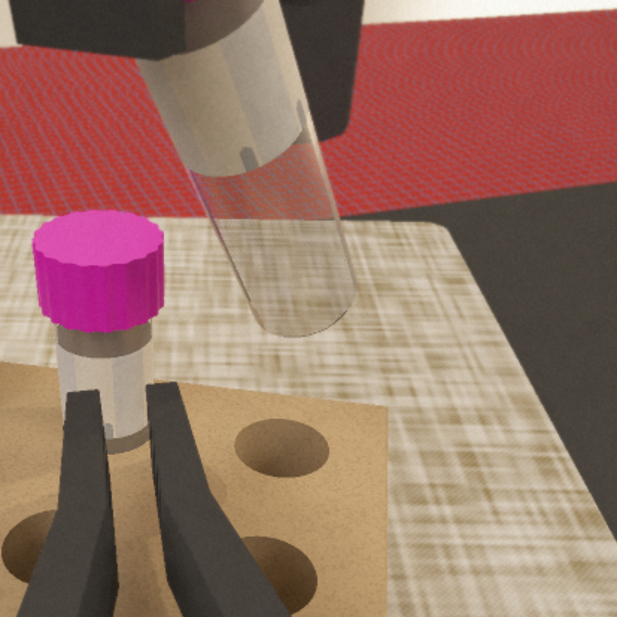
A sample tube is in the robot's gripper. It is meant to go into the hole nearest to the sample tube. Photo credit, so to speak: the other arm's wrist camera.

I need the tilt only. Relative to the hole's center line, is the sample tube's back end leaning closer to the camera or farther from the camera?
closer
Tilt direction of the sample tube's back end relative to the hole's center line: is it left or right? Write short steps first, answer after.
Lower end at [304, 296]
50 mm back along its center line: [226, 85]
If it were straight, that would be at [335, 16]
The difference has a component of 97.6 px left
At about 6.48 px/mm, that's 97.6 / 6.48 = 15.1 mm
Its back end leans asin(15.1 / 50) = 18° that way, so its lower end points right
So: left
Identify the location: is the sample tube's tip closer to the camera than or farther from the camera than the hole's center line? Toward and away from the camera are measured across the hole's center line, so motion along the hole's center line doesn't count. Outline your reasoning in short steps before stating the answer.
Lower end at [304, 296], hole at [281, 447]
Gap along the axis ≈ 40.5 mm
Pushed straight in, it lands at [286, 456]
Its miss has a component of 8.9 px closer to the camera
Scale that way ≈ 2.71 px/mm
Offset = 8.9 / 2.71 = 3.3 mm
So: closer
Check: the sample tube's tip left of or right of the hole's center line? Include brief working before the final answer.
Lower end at [304, 296], hole at [281, 447]
Gap along the axis ≈ 40.5 mm
Pushed straight in, it lands at [286, 456]
Its miss has a component of 5.7 px right
Scale that way ≈ 4.39 px/mm
Offset = 5.7 / 4.39 = 1.3 mm
So: right
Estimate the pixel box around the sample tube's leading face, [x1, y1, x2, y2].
[257, 259, 352, 336]
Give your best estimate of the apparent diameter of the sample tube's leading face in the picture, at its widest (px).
99 px
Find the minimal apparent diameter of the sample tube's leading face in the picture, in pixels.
72 px
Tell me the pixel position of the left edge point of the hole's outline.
[234, 442]
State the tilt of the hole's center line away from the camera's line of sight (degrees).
52°
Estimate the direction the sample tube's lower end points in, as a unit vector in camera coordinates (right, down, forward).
[0.34, 0.48, 0.81]
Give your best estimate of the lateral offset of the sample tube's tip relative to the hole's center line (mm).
3.5 mm
